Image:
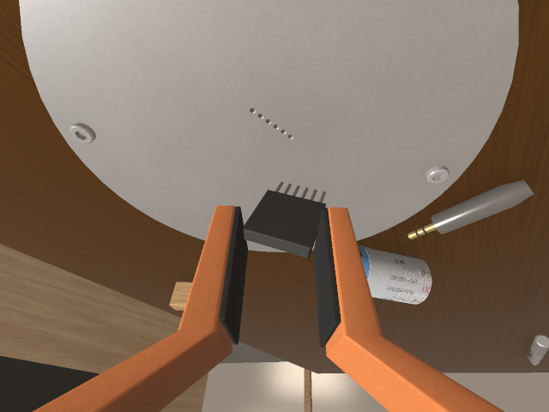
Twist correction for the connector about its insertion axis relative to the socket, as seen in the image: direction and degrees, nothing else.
clockwise 38°
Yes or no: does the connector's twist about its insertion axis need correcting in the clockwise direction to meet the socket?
Yes
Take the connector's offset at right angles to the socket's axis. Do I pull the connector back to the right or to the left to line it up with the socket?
left
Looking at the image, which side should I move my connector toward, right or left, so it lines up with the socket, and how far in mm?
Left, 9 mm
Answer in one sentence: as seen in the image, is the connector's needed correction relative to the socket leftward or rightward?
Its needed correction is leftward.
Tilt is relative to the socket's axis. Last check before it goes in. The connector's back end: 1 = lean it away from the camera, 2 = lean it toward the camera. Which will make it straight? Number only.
1
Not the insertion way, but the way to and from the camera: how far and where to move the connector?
15 mm closer to the camera
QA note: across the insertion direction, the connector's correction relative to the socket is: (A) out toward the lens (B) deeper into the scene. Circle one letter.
A
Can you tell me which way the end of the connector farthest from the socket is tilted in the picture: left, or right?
Left
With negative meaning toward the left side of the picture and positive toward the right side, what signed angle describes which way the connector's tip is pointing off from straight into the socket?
+17°
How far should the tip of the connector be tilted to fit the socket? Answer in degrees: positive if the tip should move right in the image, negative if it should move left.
-17°
